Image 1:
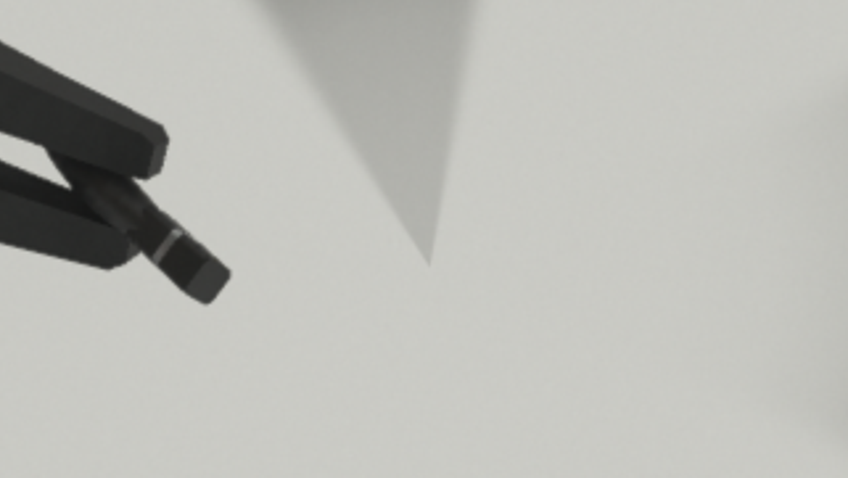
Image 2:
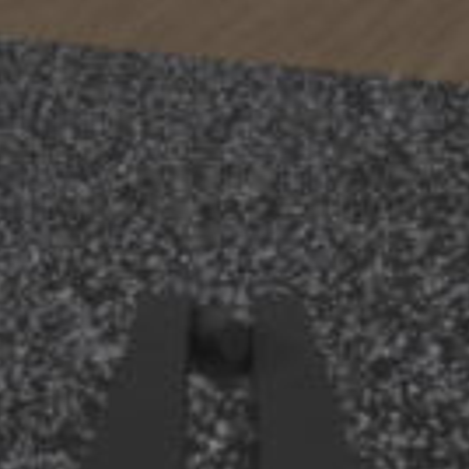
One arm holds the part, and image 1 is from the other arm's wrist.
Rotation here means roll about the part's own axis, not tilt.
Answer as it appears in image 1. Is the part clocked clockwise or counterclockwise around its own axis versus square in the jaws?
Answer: Clockwise

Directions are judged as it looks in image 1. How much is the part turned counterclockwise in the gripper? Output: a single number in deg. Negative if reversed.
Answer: -23
